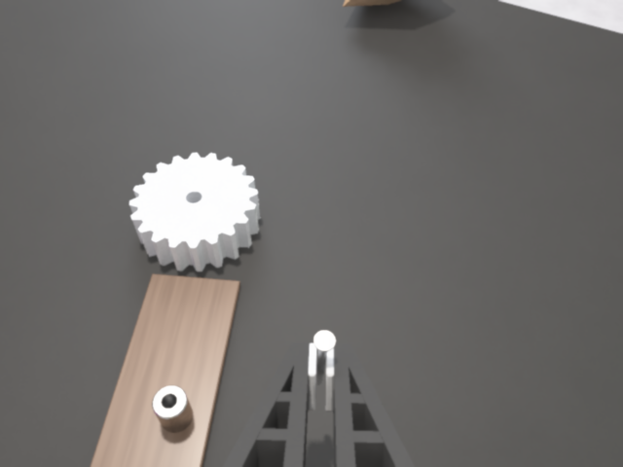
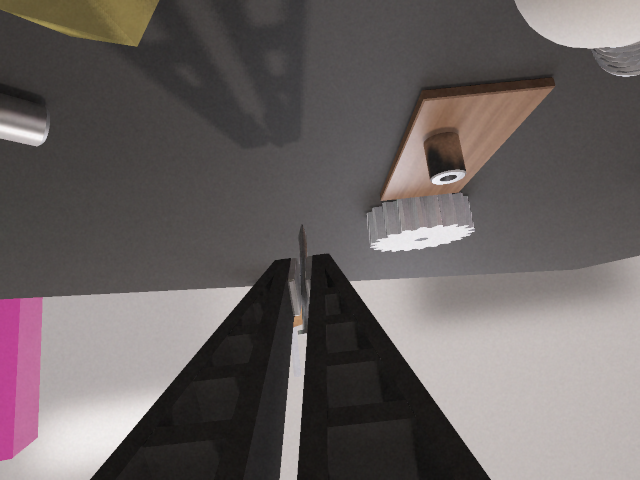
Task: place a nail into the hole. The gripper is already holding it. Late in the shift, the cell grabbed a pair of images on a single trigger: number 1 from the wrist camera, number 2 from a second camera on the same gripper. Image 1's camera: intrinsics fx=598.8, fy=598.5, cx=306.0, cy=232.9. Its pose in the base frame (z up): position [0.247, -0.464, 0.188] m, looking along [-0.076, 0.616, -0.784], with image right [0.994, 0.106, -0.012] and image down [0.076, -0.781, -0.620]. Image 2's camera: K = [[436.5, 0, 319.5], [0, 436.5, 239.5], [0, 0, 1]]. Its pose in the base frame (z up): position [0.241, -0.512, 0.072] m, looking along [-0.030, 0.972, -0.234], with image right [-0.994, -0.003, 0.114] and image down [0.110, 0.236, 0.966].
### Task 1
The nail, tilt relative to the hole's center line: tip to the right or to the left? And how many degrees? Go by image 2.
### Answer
Right, 2.3°
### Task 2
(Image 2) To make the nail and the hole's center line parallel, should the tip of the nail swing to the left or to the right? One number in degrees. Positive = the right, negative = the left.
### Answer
-2.3
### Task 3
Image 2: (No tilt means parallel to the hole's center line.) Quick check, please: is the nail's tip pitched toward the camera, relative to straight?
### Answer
No
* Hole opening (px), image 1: (169, 401)
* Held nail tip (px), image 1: (318, 384)
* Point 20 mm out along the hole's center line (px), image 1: (153, 368)
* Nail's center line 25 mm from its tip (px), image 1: (323, 348)
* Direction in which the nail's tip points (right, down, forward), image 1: [-0.03, 0.55, 0.84]
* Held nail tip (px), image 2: (301, 224)
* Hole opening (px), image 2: (448, 178)
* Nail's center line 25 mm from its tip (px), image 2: (306, 316)
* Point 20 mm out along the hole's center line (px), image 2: (462, 251)
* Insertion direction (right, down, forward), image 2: [-0.11, -0.97, 0.23]
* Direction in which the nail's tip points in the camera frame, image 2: [-0.06, -0.95, 0.32]
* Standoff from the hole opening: 7 mm
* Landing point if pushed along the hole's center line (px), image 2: (299, 201)
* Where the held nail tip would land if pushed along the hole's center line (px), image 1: (317, 395)
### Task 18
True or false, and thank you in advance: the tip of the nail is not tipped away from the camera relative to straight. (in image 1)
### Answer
False
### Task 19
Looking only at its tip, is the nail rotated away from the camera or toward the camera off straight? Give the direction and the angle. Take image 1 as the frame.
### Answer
Away from the camera, 5.7°
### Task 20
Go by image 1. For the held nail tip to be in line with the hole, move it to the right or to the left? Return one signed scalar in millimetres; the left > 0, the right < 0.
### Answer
+39
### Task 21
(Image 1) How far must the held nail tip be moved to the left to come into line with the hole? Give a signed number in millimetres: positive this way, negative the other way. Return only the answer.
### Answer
+39
